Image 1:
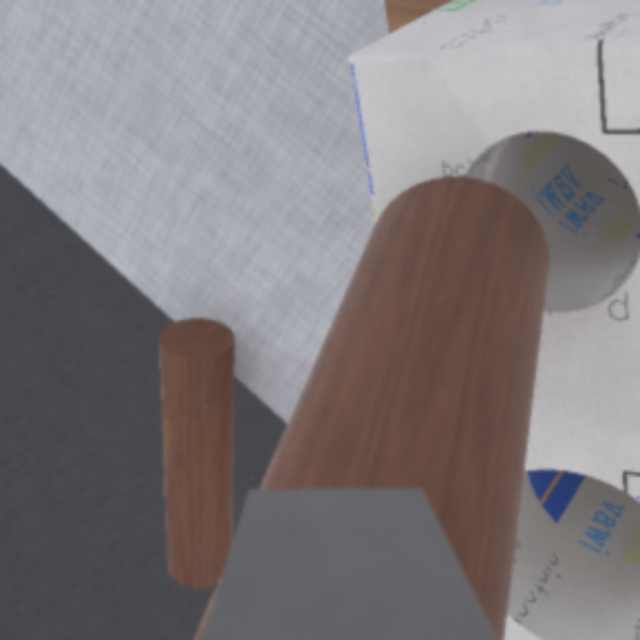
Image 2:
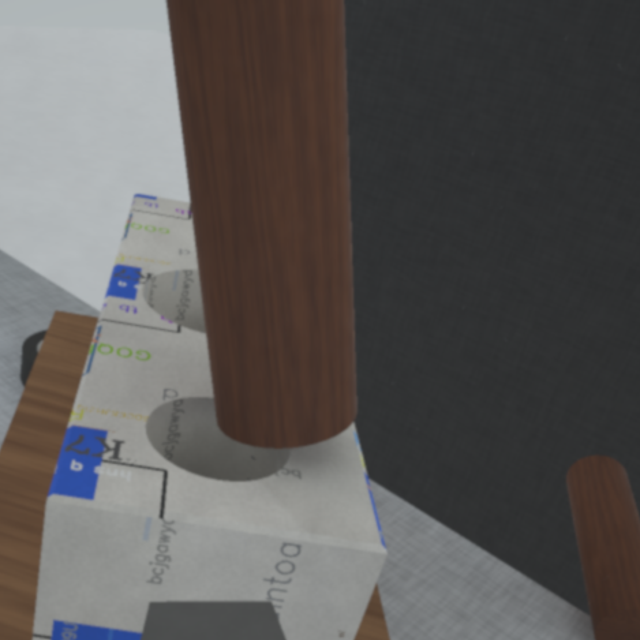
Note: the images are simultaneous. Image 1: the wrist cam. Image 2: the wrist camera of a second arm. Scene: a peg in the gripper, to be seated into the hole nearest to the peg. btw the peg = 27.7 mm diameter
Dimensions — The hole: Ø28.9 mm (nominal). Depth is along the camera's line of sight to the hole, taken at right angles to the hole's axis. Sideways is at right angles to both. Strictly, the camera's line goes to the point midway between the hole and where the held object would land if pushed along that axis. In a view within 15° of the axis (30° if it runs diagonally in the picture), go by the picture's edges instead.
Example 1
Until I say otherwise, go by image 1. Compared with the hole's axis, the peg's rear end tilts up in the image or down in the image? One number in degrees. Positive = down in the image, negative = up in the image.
14
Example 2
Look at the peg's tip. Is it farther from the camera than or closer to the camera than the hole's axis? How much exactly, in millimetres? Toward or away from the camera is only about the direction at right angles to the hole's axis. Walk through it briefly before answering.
Image 1: leading end at (457, 260), hole at (545, 224)
Image 2: leading end at (285, 412), hole at (218, 436)
Let g be the gap along the axis, d the offset away from image 1's camera, and s the offset downward in image 1
s ≈ -5.7 mm
In image 1 it looks 12.8 mm out along the axis: 0.5 g + 0.87 d + 0.03 s = 12.8
In image 2 it looks 7.5 mm out along the axis: 0.84 g + 0.42 d + 0.35 s = 7.5
Solving: g = 5.4 mm, d = 11.8 mm
Answer: Farther, 11.8 mm
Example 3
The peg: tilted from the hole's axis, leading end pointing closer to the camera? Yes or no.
No
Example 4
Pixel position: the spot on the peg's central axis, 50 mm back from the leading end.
(404, 454)
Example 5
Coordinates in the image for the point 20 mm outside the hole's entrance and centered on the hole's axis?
(493, 279)
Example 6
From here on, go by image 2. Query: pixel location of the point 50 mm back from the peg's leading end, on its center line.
(266, 155)
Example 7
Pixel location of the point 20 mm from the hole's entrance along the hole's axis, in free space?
(238, 347)
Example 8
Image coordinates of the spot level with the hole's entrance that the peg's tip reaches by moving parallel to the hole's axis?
(279, 435)
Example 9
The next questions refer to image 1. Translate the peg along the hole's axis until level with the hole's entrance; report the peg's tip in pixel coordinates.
(471, 246)
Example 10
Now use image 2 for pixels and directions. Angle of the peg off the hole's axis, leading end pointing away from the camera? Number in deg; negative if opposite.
-1
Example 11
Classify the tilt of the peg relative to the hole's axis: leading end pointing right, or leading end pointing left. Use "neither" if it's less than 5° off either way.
Right
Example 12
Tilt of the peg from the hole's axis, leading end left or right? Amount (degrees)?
Right, 17°
